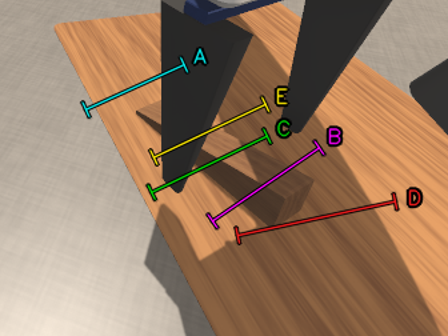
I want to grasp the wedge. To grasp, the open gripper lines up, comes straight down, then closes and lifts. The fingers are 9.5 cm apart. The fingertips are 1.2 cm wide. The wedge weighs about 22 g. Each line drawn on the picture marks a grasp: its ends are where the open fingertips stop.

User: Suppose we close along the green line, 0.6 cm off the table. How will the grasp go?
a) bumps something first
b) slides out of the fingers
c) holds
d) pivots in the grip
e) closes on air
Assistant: c
